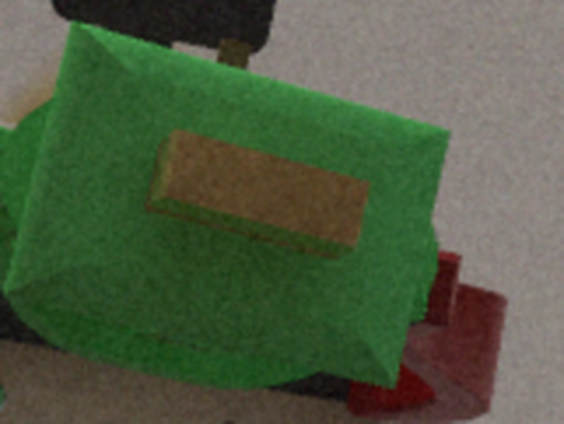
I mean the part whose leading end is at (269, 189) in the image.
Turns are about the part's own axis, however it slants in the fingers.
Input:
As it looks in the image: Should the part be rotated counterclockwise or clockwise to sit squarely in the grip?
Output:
counterclockwise
